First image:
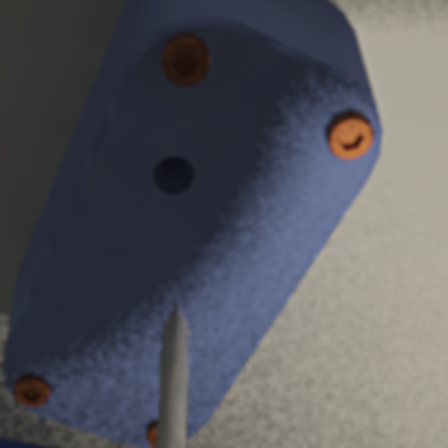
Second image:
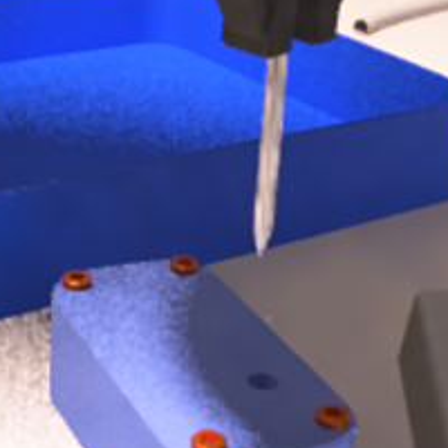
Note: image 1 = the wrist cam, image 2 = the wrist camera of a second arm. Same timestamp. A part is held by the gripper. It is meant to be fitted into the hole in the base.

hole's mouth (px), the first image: (173, 175)
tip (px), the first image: (176, 304)
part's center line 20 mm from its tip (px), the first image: (171, 439)
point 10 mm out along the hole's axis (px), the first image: (173, 222)
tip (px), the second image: (260, 255)
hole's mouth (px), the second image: (263, 381)
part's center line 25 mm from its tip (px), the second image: (274, 93)
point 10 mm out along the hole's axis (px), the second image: (270, 325)
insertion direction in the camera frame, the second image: [-0.06, 0.88, 0.47]
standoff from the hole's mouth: 20.6 mm
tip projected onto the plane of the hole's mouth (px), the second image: (245, 374)
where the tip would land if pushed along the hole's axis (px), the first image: (175, 201)
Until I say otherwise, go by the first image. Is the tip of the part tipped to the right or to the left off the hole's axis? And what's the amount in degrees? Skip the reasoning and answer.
right, 2°
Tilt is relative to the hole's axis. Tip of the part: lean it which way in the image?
Left
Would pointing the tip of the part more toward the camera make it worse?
Yes
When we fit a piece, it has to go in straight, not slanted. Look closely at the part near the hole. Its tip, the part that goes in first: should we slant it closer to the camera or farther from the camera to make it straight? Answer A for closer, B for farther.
B
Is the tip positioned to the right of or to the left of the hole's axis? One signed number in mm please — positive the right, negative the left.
0.3
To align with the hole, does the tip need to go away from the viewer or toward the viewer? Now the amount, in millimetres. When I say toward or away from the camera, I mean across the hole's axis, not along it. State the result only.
toward, 3.3 mm
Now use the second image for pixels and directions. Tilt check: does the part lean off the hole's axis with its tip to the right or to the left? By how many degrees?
right, 2°
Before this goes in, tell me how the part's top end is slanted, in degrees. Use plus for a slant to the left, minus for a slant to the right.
+2°
